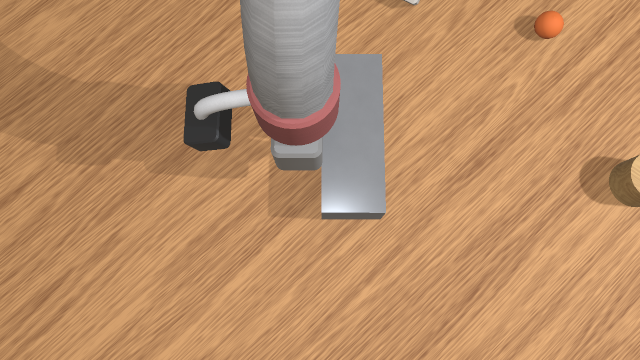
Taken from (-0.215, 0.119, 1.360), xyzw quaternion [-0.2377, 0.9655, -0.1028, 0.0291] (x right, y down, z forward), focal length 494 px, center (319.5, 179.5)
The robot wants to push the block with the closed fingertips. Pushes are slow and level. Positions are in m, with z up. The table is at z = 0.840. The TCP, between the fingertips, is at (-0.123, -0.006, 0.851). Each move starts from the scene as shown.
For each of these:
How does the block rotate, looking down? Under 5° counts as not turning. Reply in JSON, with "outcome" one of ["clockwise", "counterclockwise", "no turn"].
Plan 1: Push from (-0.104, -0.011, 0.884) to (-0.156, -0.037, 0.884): {"outcome": "clockwise"}
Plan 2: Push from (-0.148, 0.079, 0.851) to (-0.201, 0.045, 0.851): {"outcome": "counterclockwise"}
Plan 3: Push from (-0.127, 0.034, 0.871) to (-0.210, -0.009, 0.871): {"outcome": "counterclockwise"}
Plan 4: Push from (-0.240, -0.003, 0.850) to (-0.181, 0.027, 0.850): {"outcome": "clockwise"}
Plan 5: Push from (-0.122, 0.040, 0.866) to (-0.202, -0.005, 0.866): {"outcome": "counterclockwise"}
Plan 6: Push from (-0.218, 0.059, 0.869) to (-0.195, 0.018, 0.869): {"outcome": "no turn"}
